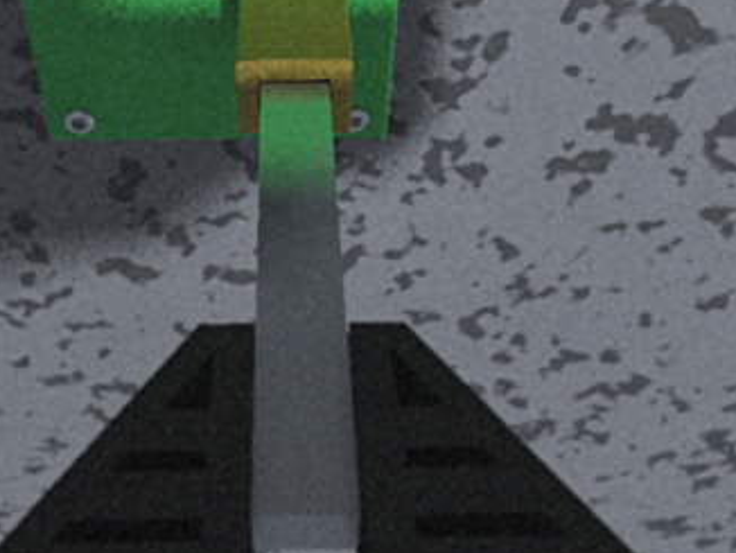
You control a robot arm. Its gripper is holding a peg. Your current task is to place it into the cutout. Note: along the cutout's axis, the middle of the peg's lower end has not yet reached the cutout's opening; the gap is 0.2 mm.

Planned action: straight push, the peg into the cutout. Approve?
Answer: Yes. It's lined up and straight, so push it straight in.
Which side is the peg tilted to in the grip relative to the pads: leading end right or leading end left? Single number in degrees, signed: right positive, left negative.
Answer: 0
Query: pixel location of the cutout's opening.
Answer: (294, 100)
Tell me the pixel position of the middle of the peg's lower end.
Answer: (294, 100)
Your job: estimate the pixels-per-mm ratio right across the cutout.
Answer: 7.9
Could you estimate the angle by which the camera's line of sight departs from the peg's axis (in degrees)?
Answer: 42 deg
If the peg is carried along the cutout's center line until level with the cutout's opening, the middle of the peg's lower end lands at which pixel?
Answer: (294, 99)
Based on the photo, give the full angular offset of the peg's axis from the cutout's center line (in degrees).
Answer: 0 deg
